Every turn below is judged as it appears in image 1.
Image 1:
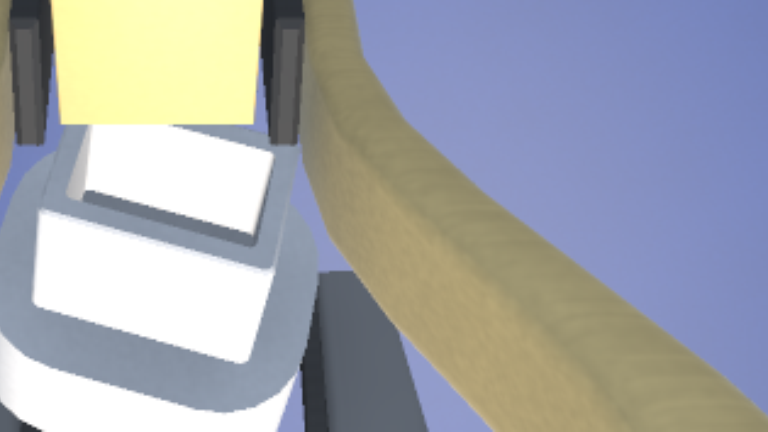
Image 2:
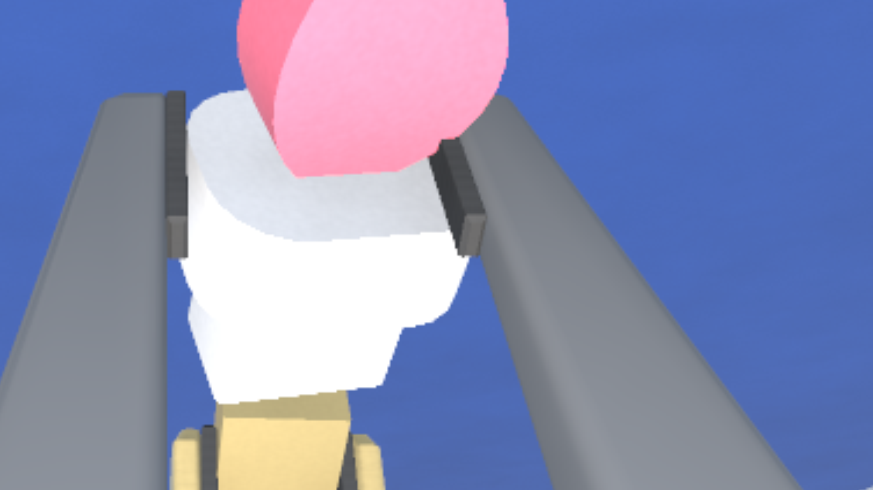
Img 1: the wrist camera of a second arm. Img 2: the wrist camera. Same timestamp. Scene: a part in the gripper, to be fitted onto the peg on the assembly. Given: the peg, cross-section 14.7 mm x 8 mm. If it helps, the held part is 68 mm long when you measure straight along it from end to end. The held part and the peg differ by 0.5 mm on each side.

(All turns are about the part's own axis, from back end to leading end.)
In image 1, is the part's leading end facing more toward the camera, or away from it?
toward
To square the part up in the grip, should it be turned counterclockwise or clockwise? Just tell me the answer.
counterclockwise
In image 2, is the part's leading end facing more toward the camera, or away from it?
away
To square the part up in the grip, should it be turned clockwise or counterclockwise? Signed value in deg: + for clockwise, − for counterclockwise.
-14
